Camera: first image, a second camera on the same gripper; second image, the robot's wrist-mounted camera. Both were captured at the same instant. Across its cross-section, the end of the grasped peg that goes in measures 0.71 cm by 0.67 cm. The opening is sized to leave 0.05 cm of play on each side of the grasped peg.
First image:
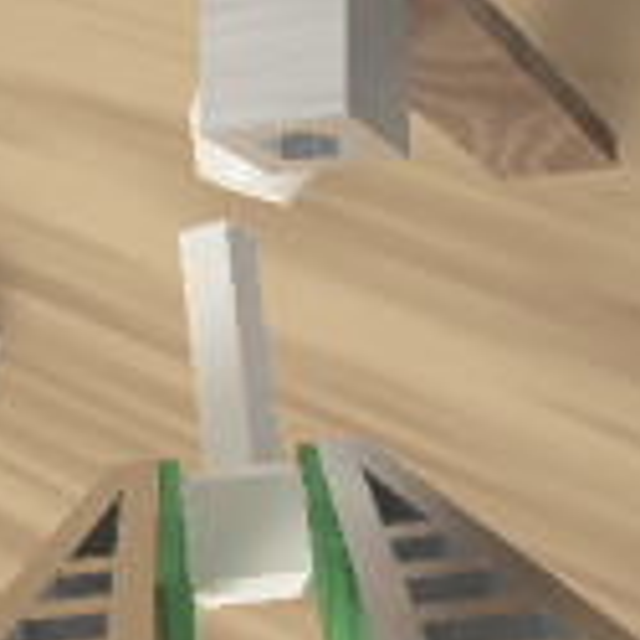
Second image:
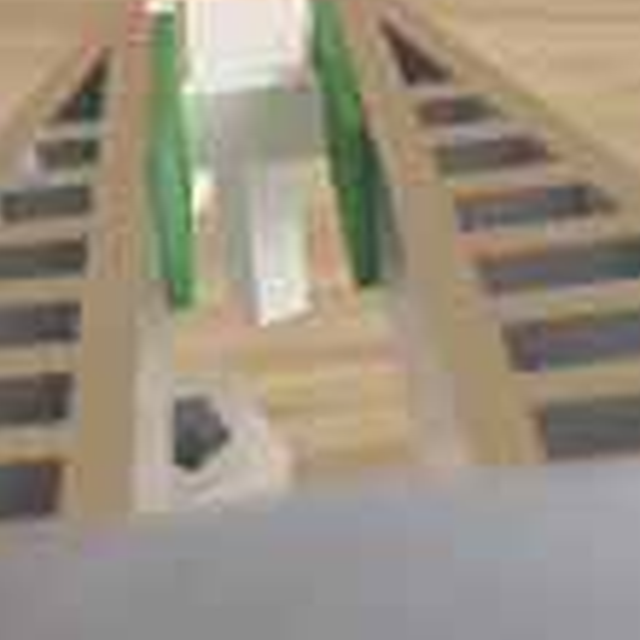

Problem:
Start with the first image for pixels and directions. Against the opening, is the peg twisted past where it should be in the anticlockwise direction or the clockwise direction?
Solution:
clockwise

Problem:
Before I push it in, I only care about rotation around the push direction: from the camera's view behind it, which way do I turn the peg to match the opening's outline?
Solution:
Counterclockwise

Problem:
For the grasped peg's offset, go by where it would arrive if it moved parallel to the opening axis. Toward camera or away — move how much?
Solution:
11 mm toward the camera.

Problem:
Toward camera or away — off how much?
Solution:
11 mm away from the camera.

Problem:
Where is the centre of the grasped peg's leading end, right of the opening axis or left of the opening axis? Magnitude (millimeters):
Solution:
Left, 8 mm

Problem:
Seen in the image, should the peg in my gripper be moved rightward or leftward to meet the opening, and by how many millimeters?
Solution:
Rightward, 8 mm

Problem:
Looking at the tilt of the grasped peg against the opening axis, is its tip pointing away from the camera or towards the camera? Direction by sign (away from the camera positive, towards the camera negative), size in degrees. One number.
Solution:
3.6

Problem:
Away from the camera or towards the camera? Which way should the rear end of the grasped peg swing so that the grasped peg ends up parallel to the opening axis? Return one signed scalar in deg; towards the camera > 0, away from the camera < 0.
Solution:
-3.6

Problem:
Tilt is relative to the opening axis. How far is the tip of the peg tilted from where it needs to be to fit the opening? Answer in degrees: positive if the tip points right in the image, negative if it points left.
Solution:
-7.5°

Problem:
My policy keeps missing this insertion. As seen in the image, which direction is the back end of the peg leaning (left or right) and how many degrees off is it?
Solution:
Right, 7.5 degrees
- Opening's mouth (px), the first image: [305, 146]
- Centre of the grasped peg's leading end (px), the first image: [212, 231]
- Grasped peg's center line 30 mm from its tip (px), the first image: [249, 560]
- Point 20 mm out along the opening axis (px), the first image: [303, 378]
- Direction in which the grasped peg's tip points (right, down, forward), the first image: [-0.10, -0.98, 0.18]
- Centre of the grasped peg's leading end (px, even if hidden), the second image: [270, 295]
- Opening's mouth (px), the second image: [183, 431]
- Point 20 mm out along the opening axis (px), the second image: [191, 276]
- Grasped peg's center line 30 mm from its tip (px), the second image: [246, 57]
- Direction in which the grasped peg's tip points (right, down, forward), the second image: [0.11, 0.71, 0.70]
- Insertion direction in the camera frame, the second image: [-0.02, 0.76, 0.66]
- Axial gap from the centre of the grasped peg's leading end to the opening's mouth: 5 mm
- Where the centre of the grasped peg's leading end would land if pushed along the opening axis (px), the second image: [267, 330]
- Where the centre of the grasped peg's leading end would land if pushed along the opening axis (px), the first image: [213, 182]

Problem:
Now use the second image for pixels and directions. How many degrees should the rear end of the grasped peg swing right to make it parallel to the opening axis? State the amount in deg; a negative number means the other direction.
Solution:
7.0

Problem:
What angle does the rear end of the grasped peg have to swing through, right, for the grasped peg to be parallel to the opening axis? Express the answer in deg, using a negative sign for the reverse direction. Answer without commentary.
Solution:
7.0
